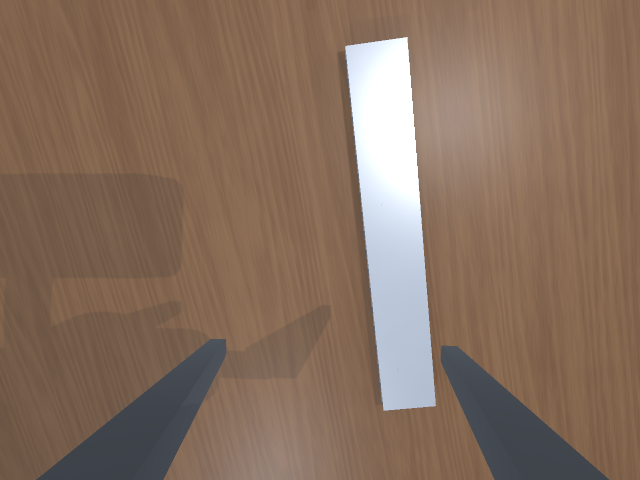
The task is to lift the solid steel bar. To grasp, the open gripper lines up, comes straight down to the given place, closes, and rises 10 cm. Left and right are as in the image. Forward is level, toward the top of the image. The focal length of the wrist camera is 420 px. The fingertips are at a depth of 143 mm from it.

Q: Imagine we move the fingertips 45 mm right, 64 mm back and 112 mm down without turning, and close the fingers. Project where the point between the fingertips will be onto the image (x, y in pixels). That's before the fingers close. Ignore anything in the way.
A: (405, 363)

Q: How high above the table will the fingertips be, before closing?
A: 8 mm

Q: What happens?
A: It swings in the fingers, since they grip too far from its center of mass.
